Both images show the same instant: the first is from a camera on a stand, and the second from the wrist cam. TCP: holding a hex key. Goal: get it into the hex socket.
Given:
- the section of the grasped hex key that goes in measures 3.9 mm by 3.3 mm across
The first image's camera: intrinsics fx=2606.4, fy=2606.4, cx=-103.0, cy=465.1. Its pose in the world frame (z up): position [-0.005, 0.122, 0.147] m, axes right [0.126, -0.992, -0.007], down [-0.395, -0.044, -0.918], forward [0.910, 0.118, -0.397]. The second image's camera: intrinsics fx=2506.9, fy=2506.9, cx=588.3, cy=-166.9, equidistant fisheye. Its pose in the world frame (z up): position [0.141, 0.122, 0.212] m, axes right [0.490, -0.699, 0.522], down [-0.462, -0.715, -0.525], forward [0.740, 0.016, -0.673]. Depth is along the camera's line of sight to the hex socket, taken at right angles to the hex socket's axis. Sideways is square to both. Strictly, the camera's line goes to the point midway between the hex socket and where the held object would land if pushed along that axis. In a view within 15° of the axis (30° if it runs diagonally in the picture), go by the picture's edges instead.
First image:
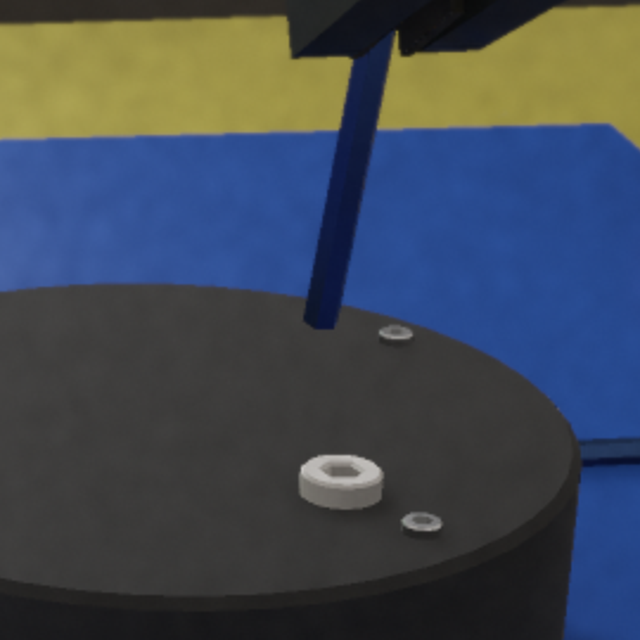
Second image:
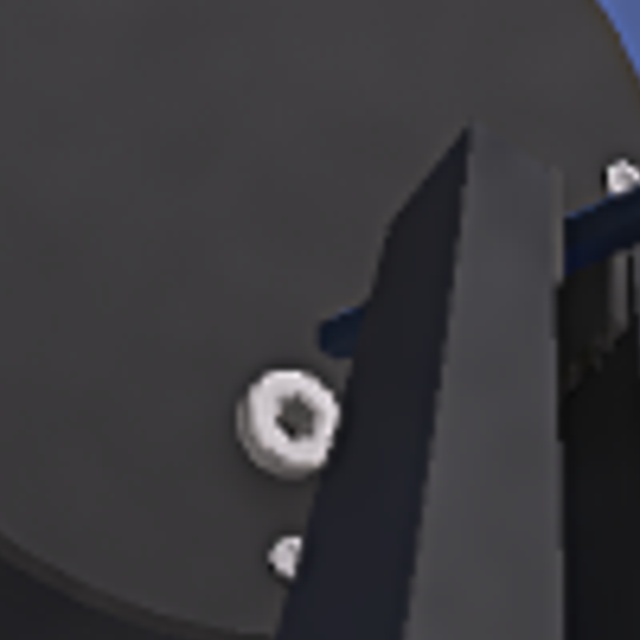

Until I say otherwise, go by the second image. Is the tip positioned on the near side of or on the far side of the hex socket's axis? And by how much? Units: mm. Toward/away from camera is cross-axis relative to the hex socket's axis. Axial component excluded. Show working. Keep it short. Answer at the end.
The second image: tip at [336, 338], hex socket at [297, 417]
The first image: tip at [320, 321], hex socket at [342, 469]
Let g be the gap along the axis, d the offset away from the second image's camera, and s the offset downward in the second image
s ≈ -3.0 mm
In the second image it looks 6.3 mm out along the axis: 0.56 g + 0.83 d + 0.01 s = 6.3
In the first image it looks 15.3 mm out along the axis: 0.92 g + 0.39 d - 0.02 s = 15.3
Solving: g = 18.7 mm, d = -5.0 mm
Answer: Near side, 5.0 mm
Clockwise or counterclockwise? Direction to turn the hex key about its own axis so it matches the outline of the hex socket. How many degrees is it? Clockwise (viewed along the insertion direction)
Can't tell exactly from this view: probably between 33° clockwise and 7° counterclockwise. A closer look or another angle would help.
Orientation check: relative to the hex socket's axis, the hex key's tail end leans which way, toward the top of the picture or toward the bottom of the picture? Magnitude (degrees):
Down, 7°
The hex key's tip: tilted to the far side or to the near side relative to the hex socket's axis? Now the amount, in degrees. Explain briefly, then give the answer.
Tip at [336, 338]
30 mm back along its center line: [500, 272]
If it were straight, that would be at [529, 176]
The difference has a component of 74.3 px to the near side
At about 11.06 px/mm, that's 74.3 / 11.06 = 6.7 mm
Its tail end leans asin(6.7 / 30) = 13° that way, so its tip points to the far side
Answer: Far side, 13°
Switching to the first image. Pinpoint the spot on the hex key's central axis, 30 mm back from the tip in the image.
[369, 69]
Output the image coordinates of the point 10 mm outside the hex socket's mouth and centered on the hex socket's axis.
[347, 384]
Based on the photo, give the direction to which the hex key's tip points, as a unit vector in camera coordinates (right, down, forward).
[-0.06, 0.79, 0.61]
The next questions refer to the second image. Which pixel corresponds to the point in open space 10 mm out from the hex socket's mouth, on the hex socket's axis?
[350, 375]
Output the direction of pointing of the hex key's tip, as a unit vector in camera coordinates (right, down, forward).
[-0.46, 0.33, 0.83]
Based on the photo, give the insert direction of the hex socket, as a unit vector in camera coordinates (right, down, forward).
[-0.52, 0.52, 0.67]
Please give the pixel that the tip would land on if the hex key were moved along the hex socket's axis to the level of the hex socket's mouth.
[238, 420]
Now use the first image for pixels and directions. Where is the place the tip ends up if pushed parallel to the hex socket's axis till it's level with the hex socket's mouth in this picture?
[310, 484]
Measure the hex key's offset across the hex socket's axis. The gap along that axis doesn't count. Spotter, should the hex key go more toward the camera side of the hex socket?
No
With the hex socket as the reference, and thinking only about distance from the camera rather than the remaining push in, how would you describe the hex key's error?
Closer to the camera than the target
